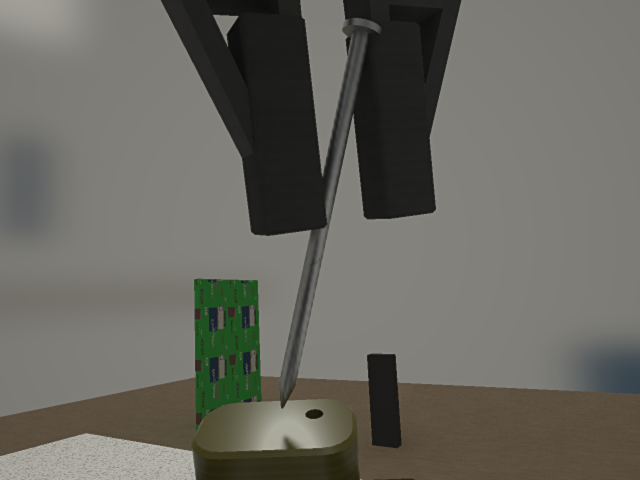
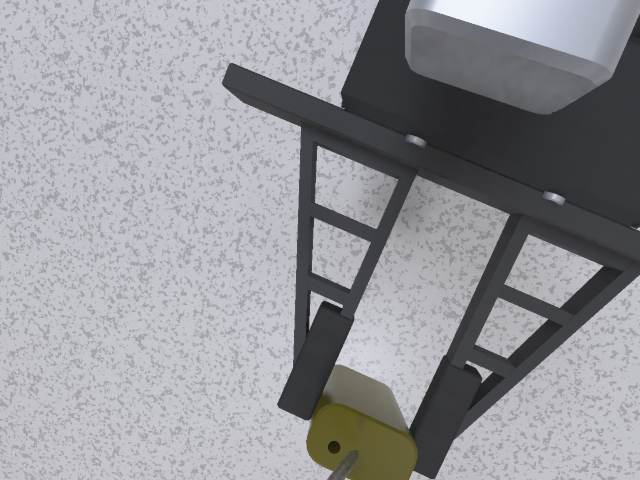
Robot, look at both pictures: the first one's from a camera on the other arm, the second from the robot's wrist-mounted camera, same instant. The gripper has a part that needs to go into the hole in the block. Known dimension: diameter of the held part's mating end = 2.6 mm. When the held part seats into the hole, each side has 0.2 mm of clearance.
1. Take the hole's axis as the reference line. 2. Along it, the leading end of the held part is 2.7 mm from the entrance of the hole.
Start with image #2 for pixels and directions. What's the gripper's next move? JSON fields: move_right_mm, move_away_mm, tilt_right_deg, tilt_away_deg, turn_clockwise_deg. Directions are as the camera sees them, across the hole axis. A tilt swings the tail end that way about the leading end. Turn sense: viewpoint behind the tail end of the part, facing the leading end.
{"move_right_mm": -5.3, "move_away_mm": 0.2, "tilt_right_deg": 17, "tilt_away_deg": -1, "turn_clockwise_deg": 0}
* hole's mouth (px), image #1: (314, 414)
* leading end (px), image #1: (282, 408)
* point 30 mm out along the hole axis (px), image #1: (300, 232)
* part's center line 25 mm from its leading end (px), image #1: (314, 252)
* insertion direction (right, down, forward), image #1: [0.06, 0.98, 0.18]
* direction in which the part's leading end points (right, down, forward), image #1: [-0.21, 0.98, 0.06]
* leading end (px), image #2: (357, 450)
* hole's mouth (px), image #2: (334, 447)
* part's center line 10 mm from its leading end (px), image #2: (344, 467)
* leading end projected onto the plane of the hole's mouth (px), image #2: (357, 446)
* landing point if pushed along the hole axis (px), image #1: (283, 423)
